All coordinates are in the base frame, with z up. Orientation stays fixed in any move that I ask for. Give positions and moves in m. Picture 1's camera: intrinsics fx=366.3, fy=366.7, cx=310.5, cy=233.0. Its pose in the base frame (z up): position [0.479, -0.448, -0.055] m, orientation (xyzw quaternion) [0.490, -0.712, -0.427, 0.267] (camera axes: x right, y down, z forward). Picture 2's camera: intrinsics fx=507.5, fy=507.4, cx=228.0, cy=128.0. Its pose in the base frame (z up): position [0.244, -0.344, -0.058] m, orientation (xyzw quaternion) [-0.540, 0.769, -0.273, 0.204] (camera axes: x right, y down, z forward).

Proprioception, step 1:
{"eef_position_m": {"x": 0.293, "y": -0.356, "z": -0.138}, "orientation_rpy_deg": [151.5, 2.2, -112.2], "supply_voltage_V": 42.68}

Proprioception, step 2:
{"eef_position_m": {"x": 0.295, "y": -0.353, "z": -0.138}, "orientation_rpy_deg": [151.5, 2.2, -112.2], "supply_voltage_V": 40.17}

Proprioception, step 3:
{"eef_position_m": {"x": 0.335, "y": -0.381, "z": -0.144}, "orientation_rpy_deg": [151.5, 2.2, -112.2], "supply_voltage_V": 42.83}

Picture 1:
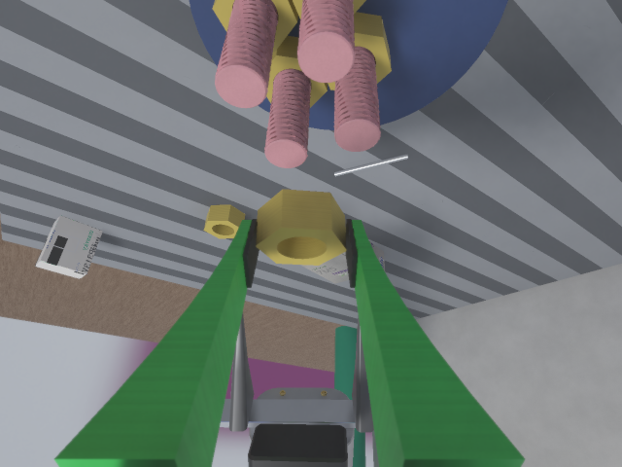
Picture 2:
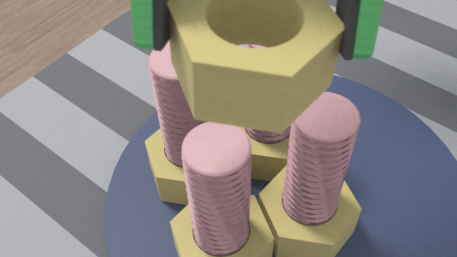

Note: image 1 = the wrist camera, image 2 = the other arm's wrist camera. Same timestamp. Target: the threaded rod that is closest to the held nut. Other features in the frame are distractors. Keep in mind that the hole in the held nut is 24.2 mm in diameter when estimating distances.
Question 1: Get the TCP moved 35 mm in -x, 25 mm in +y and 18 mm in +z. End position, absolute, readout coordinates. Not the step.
{"x": 0.300, "y": -0.356, "z": -0.126}
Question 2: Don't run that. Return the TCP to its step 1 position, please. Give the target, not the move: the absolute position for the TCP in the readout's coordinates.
{"x": 0.293, "y": -0.356, "z": -0.138}
